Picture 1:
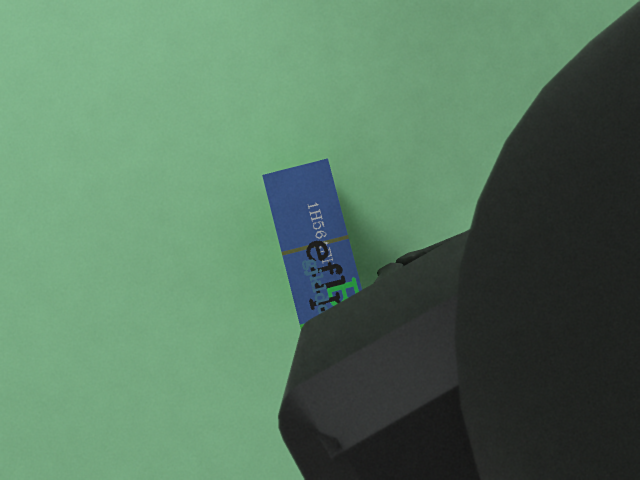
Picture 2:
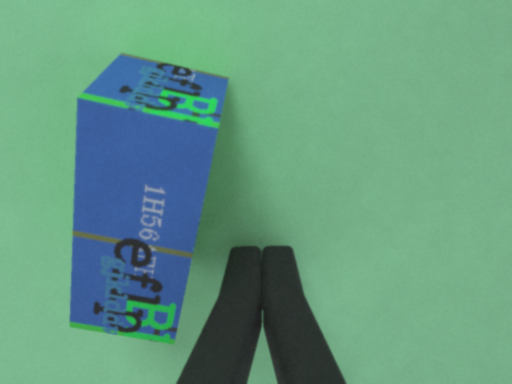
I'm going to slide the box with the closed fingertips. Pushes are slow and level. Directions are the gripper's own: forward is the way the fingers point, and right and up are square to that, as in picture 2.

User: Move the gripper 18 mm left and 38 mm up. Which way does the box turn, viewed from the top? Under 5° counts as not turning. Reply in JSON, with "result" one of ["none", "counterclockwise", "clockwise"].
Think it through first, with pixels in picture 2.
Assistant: The push goes from (262, 266) to (190, 154).
In picture 2, it goes mostly up.
The center of mass is at (148, 203). Projected to the push's height, it's at (157, 180).
The push's line passes right of the center of mass.
Pushing up, right of the center of mass, turns it counterclockwise.
Answer: {"result": "counterclockwise"}

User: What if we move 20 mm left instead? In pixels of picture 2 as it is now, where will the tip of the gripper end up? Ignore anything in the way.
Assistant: (194, 267)
